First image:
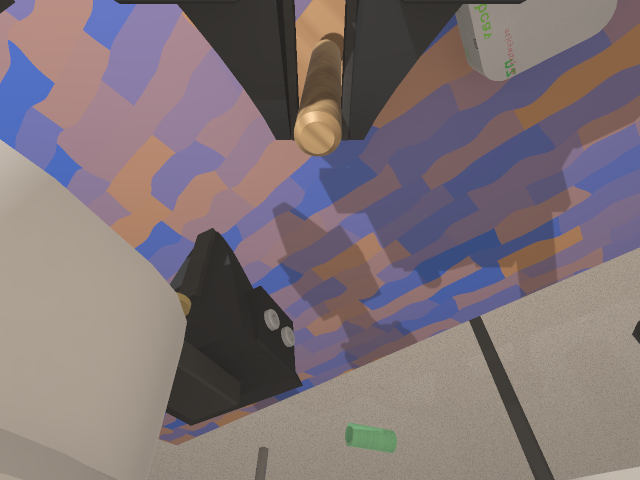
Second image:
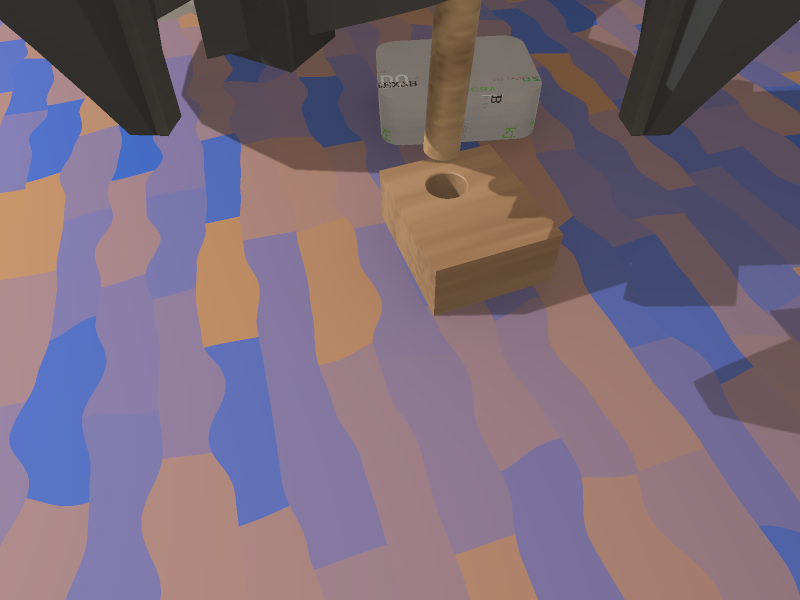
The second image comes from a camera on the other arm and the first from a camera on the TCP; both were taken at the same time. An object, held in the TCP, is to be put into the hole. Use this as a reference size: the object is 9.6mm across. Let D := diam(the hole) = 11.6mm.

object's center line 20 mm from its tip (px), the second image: [448, 84]
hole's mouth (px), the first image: [333, 52]
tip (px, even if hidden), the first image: [326, 55]
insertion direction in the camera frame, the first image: [0.01, -0.63, 0.77]

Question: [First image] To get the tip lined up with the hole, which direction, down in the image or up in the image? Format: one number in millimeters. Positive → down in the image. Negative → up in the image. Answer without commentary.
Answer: 1.1

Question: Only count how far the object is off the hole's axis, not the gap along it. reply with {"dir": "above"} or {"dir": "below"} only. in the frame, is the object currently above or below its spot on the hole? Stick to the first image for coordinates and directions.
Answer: {"dir": "above"}
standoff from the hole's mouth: 11.9 mm

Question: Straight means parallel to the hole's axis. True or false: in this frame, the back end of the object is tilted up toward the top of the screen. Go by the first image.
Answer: False

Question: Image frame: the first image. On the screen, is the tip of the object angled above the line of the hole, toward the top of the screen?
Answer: Yes
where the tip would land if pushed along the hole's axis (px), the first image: [326, 48]
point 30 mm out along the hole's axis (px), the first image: [335, 71]

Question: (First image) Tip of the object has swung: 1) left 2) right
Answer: 2
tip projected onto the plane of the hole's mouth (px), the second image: [439, 189]
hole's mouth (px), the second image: [446, 184]
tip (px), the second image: [441, 153]
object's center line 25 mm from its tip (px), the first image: [323, 79]
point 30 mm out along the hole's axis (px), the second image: [452, 84]
